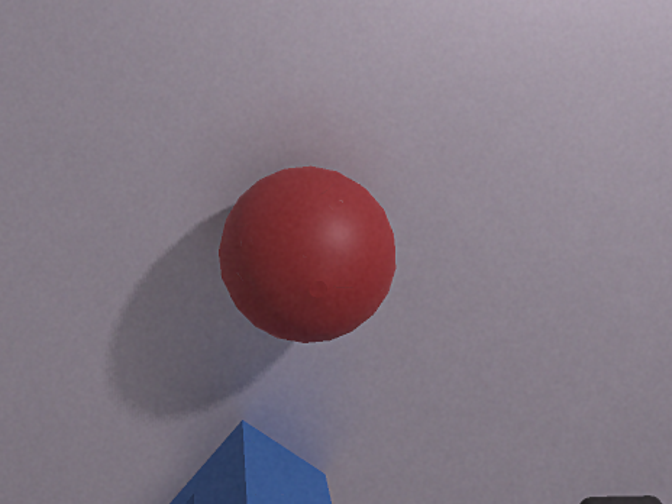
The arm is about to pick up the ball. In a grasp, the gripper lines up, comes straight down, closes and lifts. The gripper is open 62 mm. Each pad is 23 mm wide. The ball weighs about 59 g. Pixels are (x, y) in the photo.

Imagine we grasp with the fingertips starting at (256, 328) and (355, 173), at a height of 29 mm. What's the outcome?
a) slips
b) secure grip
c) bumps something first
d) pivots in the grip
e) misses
b
